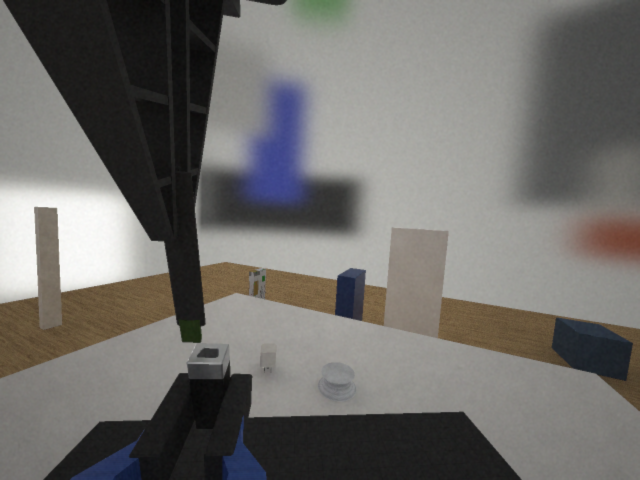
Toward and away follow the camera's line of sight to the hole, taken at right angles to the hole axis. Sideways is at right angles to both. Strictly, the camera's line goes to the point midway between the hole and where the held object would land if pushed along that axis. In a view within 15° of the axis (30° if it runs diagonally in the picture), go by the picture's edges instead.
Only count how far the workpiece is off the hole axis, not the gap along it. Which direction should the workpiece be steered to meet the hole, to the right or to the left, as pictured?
It should be steered to the right.
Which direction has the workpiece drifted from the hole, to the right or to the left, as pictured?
It has drifted to the left.
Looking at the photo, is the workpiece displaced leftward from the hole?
Yes
